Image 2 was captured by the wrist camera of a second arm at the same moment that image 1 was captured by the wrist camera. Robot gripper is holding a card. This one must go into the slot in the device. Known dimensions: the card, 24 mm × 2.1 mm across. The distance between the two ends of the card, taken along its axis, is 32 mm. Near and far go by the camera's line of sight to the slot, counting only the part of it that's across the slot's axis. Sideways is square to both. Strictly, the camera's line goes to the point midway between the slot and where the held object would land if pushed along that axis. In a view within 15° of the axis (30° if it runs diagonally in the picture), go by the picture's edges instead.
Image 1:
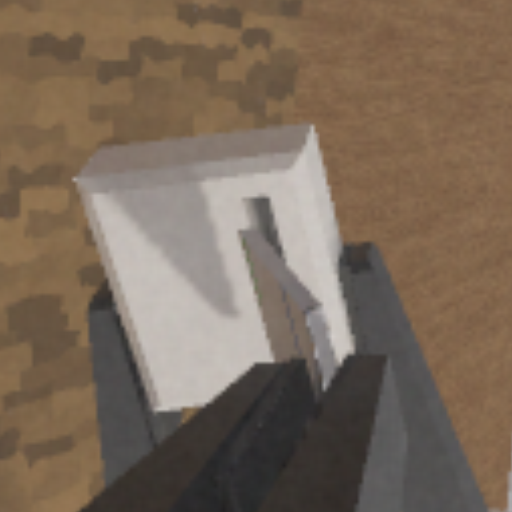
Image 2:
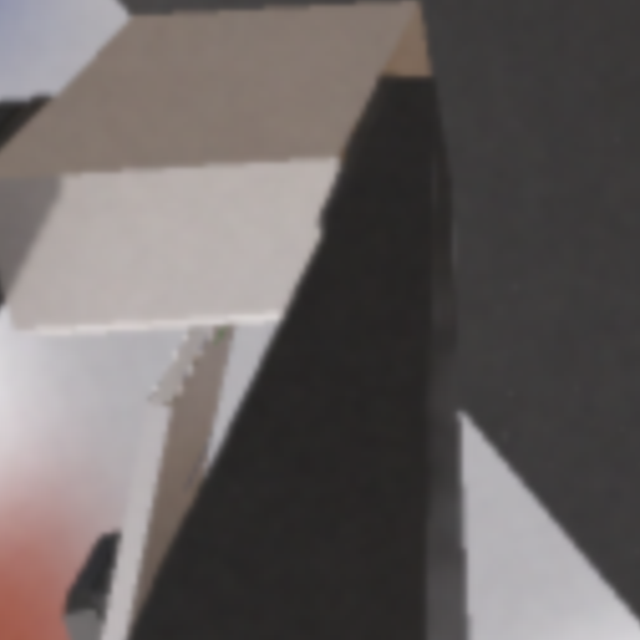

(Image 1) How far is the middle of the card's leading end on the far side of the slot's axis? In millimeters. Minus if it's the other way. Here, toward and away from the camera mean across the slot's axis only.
-0.1

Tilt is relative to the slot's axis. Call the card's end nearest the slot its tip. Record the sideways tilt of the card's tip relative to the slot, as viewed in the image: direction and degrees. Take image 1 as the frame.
Left, 17.9°

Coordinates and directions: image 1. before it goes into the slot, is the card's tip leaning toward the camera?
no

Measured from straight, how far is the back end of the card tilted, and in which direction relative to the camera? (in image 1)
9.5°, toward the camera

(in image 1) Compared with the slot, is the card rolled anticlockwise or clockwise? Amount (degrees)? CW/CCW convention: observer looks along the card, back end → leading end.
0.0°
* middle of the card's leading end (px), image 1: (268, 311)
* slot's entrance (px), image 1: (277, 280)
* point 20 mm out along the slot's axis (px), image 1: (259, 342)
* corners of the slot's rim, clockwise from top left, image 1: (242, 198), (268, 195), (311, 357), (286, 361)
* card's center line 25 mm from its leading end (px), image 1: (320, 382)
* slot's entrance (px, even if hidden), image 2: (179, 234)
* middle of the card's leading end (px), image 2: (201, 329)
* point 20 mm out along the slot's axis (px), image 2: (219, 407)
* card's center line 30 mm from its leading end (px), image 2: (154, 562)
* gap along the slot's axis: 10.7 mm
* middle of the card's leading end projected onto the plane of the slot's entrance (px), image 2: (179, 234)
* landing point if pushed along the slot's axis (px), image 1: (277, 280)

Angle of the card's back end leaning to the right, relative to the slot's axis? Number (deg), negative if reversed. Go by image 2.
-18.4

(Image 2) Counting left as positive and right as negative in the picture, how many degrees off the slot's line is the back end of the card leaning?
18.4°
